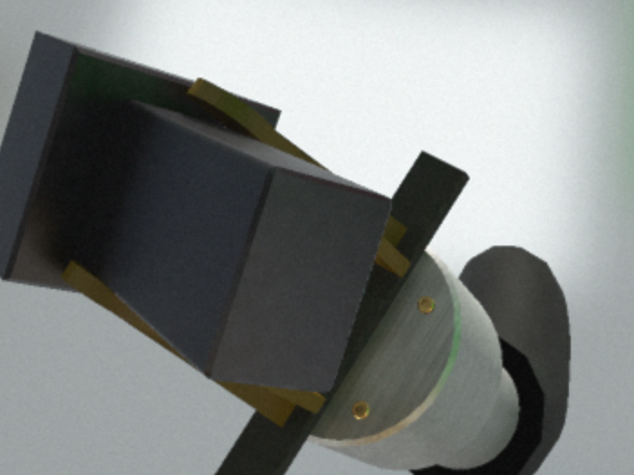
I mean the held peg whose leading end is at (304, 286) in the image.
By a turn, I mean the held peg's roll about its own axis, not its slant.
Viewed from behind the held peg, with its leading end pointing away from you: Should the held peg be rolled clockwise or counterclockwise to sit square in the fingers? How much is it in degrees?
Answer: 19° counterclockwise

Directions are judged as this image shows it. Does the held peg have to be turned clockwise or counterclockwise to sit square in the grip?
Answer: Clockwise

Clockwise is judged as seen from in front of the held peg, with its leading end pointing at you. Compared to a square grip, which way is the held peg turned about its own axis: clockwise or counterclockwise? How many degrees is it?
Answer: 19° counterclockwise

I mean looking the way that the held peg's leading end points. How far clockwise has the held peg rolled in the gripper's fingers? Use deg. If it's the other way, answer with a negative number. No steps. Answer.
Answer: 19
